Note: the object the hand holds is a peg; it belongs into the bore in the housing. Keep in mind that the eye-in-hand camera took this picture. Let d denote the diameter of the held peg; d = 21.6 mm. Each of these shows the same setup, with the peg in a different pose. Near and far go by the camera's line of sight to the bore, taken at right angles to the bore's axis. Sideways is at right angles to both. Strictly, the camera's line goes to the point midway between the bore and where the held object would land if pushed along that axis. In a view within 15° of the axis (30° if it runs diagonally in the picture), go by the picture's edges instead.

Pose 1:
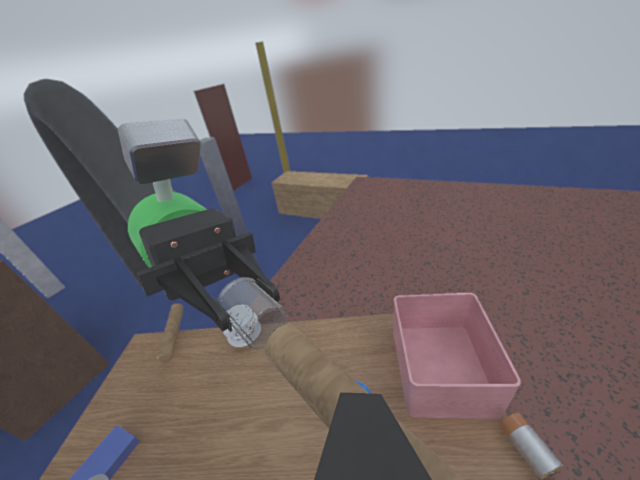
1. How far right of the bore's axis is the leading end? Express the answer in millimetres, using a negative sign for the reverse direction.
0.0
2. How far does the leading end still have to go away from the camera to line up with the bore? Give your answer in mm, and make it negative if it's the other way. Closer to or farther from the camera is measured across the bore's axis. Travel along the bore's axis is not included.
0.0
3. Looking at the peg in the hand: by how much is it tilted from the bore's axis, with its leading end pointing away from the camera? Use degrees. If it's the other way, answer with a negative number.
0
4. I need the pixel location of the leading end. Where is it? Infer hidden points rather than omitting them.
[279, 339]
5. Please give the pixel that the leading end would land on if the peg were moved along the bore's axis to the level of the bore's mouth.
[268, 328]
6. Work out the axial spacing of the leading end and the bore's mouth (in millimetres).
11.1

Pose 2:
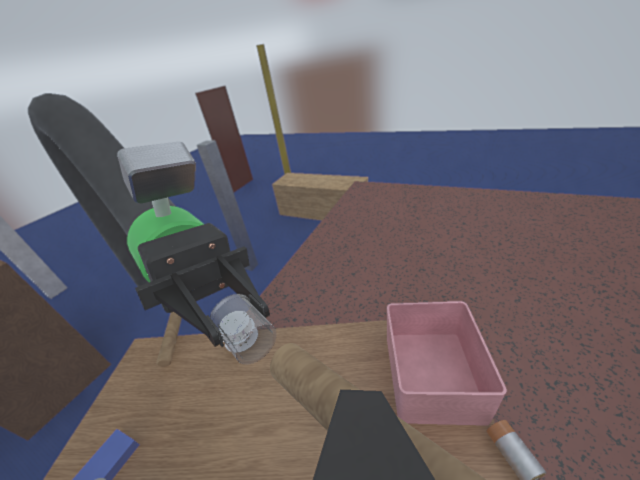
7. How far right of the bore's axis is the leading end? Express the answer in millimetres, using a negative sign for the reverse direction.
+5.6
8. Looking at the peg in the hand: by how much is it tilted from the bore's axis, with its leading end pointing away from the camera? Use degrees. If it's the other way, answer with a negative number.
+14
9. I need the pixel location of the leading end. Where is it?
[284, 359]
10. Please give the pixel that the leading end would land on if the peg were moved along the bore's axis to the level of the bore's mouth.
[265, 339]
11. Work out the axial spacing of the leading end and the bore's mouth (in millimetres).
21.0

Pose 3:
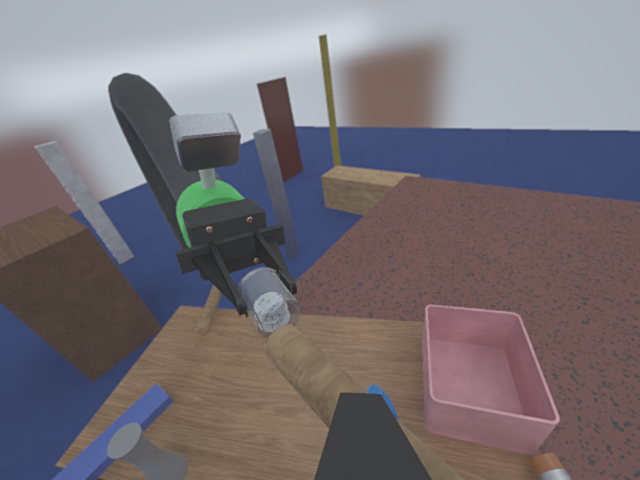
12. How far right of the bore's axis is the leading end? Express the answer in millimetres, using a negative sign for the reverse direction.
-6.5
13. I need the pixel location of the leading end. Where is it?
[279, 339]
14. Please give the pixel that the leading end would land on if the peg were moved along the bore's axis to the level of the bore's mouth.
[270, 323]
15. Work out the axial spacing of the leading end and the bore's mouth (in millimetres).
13.6

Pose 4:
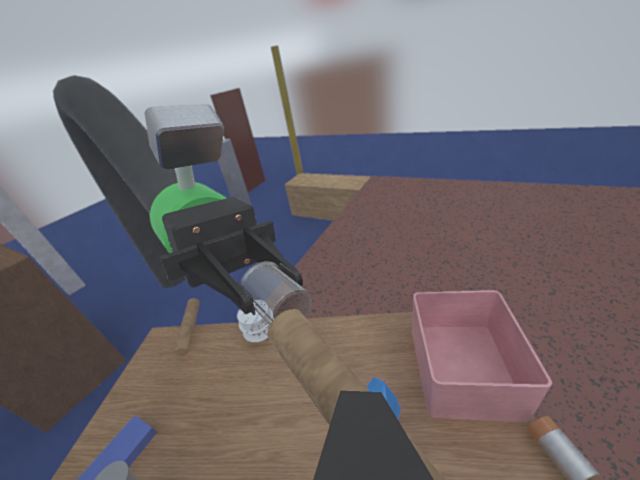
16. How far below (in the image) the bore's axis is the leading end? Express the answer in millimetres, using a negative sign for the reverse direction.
+7.7
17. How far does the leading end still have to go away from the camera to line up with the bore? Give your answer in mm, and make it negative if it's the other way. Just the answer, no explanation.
+4.1
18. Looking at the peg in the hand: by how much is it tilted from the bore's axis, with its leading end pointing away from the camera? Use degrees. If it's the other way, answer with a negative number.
-10
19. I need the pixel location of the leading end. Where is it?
[282, 322]
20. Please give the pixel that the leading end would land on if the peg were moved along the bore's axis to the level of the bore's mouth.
[279, 319]
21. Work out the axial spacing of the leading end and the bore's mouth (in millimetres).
3.3

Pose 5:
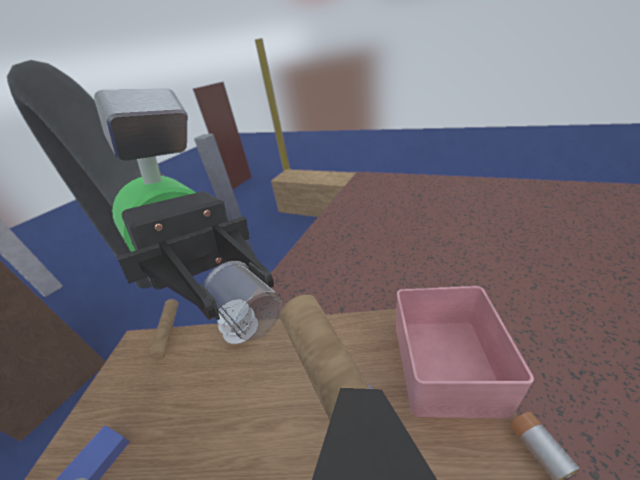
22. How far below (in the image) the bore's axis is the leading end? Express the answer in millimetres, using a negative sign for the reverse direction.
-16.4
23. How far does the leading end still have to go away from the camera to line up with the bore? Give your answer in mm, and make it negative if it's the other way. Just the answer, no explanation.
-8.5
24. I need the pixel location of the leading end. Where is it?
[296, 305]
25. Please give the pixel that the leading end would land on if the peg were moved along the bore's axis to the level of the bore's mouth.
[288, 299]
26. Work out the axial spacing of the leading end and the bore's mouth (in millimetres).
7.0

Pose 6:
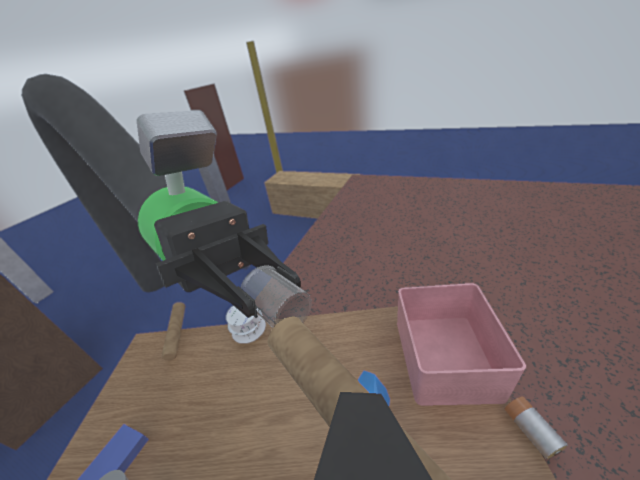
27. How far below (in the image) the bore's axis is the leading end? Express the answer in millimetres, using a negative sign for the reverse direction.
+11.4
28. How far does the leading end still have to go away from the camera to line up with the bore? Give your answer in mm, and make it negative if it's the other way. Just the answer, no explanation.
+5.9
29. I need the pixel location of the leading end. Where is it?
[282, 330]
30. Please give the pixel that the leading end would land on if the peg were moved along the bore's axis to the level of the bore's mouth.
[276, 325]
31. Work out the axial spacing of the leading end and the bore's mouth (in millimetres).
5.7

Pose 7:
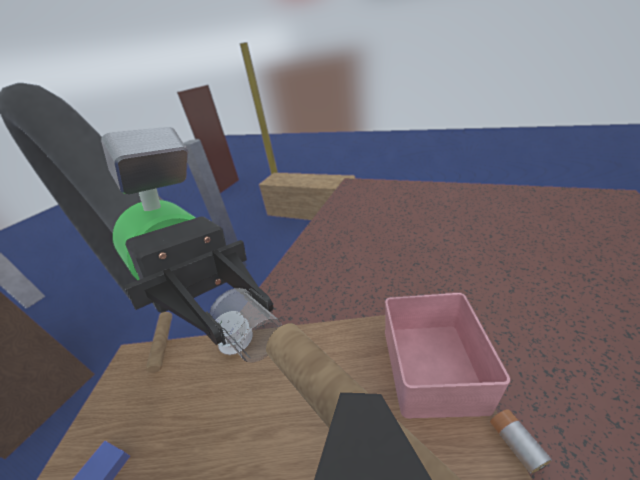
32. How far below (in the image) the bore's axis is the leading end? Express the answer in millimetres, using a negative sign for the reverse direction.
-7.3
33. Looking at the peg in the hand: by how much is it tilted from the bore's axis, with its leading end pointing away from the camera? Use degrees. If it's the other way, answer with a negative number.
+2
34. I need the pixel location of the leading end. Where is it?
[280, 338]
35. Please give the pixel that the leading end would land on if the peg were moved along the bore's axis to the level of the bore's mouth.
[270, 329]
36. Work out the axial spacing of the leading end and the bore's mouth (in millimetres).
9.8

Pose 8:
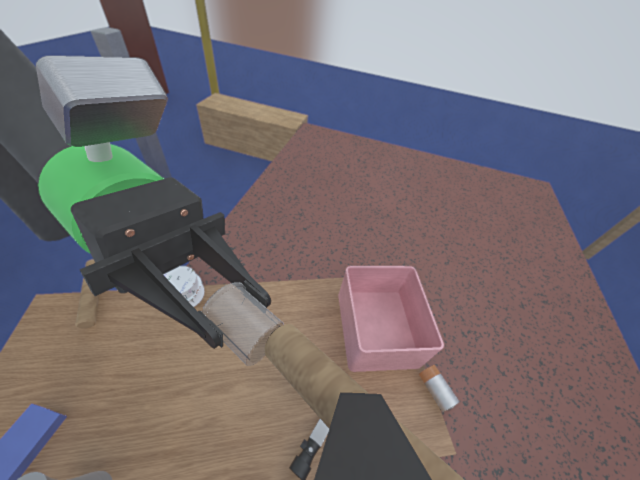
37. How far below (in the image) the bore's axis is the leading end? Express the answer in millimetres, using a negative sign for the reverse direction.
-6.3
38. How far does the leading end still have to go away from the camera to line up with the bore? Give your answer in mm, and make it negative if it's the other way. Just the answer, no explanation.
-2.0
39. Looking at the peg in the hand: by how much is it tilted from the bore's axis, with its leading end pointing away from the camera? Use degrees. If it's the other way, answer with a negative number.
+20
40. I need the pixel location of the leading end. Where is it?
[279, 339]
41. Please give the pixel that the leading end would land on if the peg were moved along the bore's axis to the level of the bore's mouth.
[275, 335]
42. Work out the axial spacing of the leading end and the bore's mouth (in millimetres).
3.2
